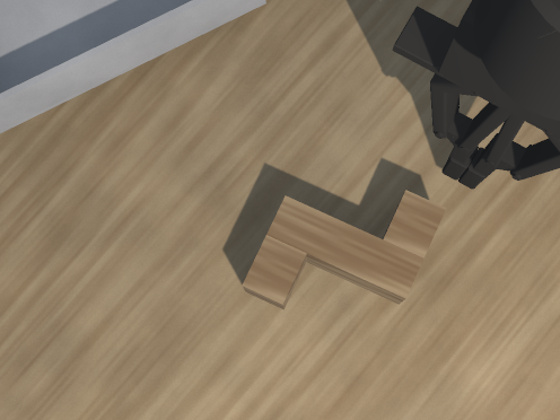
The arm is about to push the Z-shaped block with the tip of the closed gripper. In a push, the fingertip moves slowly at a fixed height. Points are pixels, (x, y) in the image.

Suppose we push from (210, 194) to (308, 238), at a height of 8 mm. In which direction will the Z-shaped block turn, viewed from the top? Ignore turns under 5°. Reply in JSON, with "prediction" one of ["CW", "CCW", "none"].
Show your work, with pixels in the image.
In the image, it goes mostly right.
The center of mass is at (343, 251).
The push's line passes through the center of mass.
Pushing right, through the center of mass, slides it with almost no turn.
Answer: {"prediction": "none"}
